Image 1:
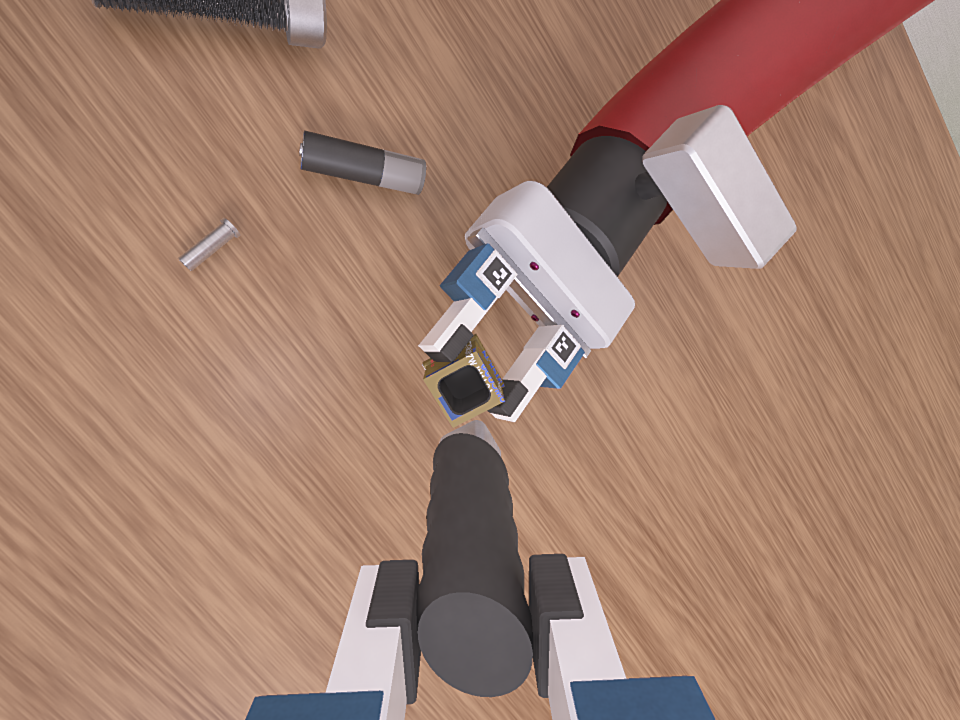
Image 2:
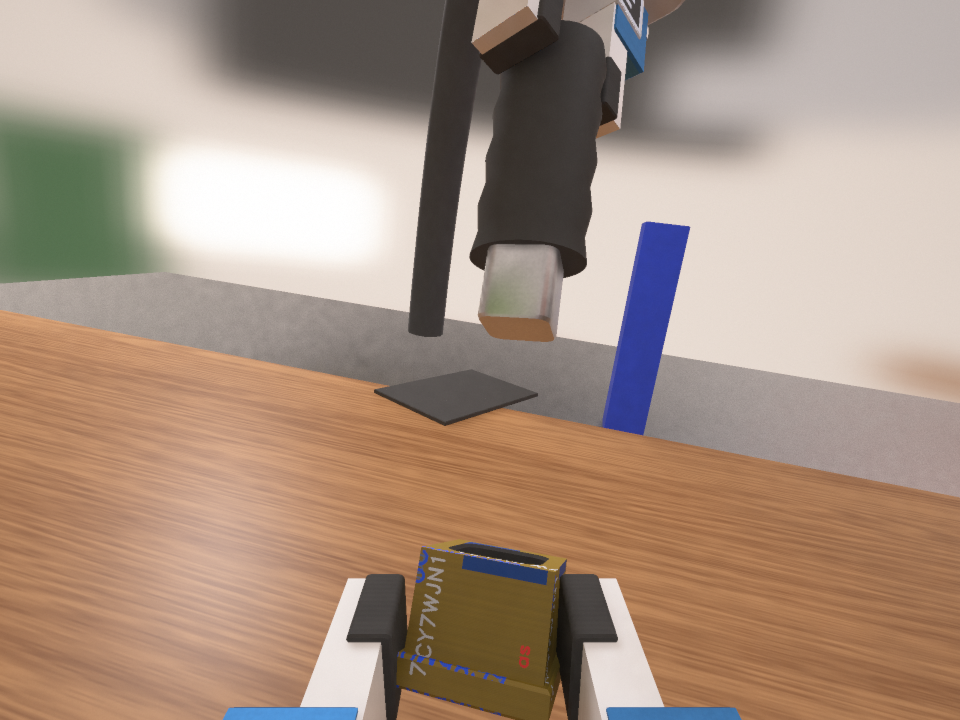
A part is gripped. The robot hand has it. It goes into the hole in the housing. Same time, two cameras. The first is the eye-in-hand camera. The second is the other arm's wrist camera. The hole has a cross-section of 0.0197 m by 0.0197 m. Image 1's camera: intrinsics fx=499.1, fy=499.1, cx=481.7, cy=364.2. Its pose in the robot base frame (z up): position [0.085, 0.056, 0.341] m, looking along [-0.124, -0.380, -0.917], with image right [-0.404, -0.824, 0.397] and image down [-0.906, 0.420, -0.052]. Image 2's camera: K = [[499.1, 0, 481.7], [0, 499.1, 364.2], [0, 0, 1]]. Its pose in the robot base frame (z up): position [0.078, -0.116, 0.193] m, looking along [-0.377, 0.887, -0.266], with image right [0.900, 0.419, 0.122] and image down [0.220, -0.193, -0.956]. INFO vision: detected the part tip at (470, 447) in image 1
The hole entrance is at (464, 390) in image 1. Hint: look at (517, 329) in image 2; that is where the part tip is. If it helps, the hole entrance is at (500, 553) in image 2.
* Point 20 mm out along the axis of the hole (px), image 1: (464, 406)
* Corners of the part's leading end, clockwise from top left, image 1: (437, 438), (480, 417), (502, 455), (461, 475)
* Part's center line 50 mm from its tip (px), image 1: (472, 531)
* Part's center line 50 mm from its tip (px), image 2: (540, 161)
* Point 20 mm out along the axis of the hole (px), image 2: (511, 465)
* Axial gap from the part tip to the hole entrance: 54.0 mm
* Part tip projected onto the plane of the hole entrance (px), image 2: (487, 551)
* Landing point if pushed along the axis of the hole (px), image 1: (468, 394)
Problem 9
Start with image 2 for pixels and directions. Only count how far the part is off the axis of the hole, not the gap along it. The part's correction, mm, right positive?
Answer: 2.9 mm
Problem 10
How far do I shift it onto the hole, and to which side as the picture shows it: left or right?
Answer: 2.9 mm to the right
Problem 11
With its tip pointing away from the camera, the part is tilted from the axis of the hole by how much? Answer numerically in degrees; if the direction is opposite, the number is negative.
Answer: -0.2
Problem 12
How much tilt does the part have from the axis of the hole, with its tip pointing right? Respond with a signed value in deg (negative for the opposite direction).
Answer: 0.0
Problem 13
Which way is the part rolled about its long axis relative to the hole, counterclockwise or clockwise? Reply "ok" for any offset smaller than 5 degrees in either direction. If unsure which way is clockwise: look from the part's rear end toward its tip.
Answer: ok
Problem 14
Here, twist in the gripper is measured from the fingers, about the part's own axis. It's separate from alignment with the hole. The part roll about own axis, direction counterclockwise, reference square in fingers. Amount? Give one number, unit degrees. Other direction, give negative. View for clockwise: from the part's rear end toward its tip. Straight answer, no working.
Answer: +27.3
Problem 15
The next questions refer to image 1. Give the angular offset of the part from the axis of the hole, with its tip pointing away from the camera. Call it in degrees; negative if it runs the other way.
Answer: -0.1
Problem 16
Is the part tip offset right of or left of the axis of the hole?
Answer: Right
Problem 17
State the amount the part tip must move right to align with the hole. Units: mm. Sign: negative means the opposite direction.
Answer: -2.0
